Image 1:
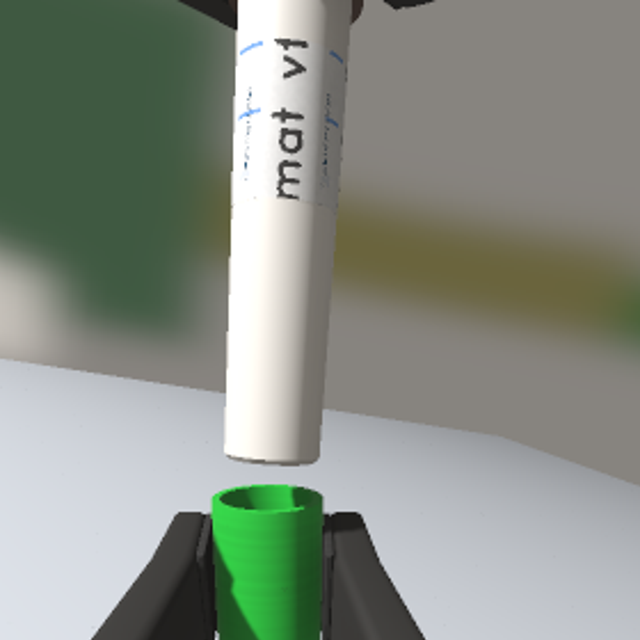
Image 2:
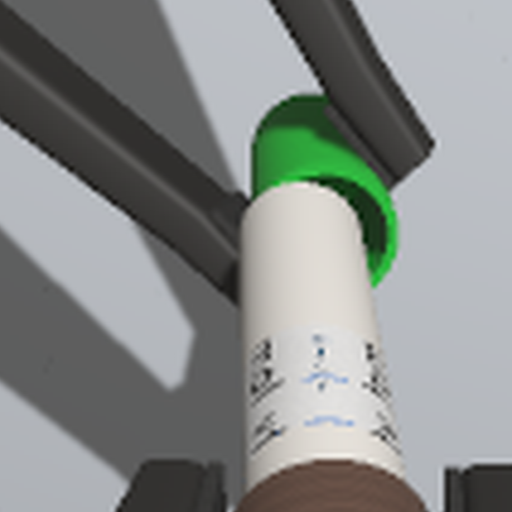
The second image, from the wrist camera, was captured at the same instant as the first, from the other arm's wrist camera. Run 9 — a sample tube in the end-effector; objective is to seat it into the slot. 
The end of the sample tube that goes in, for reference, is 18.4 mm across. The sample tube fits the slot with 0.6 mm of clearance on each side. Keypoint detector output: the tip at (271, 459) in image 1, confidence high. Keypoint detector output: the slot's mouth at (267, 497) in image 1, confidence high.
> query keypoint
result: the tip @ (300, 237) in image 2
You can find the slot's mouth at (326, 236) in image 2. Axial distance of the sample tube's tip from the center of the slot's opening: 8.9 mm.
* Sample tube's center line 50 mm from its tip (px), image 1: (286, 168)
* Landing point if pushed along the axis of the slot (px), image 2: (298, 218)
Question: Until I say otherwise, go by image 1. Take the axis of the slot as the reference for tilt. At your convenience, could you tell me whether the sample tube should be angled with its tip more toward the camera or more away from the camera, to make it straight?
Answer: Away
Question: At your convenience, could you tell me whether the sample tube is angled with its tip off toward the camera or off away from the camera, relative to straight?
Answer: Toward
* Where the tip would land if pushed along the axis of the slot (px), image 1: (272, 504)
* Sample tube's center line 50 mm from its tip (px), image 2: (318, 419)
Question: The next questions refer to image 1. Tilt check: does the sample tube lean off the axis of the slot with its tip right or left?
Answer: Left
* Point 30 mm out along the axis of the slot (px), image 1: (264, 344)
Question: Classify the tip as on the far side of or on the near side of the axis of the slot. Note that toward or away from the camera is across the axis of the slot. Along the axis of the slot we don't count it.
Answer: Near side
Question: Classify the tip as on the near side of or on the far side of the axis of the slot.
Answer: Near side
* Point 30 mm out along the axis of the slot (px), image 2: (338, 311)
